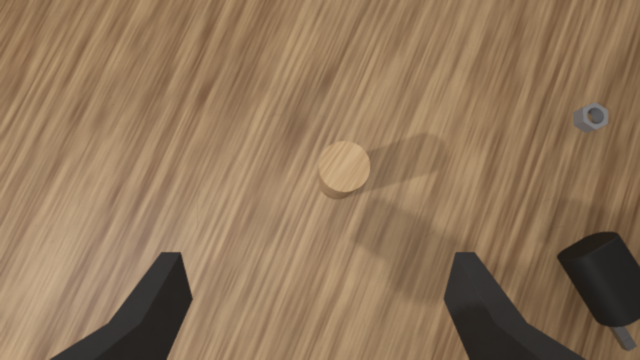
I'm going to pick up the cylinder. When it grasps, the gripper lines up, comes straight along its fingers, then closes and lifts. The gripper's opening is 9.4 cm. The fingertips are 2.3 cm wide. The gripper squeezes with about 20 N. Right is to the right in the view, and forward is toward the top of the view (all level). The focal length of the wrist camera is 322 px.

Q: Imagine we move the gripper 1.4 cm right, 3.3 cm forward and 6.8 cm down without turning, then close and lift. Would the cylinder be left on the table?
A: No.

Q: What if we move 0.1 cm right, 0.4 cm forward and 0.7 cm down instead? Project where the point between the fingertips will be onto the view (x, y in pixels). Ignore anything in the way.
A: (320, 263)

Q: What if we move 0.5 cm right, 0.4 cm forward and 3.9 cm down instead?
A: (328, 253)

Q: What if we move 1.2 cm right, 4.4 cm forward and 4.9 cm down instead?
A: (340, 173)

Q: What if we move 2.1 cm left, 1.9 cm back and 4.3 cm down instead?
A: (274, 302)
